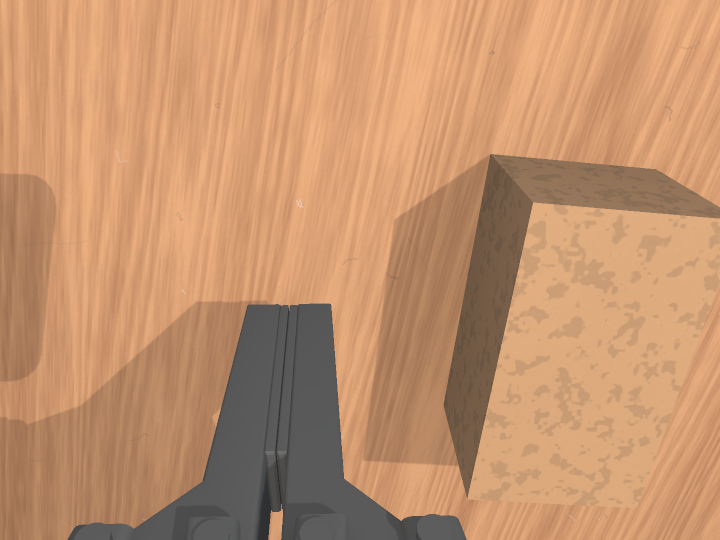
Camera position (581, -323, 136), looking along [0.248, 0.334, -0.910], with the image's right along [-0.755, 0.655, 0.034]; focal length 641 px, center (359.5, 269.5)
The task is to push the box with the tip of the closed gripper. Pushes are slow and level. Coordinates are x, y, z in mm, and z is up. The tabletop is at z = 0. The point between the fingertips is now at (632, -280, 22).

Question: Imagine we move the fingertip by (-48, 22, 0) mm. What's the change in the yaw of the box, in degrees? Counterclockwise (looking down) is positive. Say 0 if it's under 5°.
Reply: -24

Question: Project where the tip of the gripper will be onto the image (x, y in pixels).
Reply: (547, 265)

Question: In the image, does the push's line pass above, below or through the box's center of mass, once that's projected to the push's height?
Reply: Above it

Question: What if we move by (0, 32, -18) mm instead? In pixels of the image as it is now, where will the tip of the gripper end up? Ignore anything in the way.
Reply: (385, 381)

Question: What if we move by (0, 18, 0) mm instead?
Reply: (348, 387)

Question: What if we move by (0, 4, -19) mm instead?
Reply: (307, 302)

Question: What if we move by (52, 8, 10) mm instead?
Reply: (140, 521)
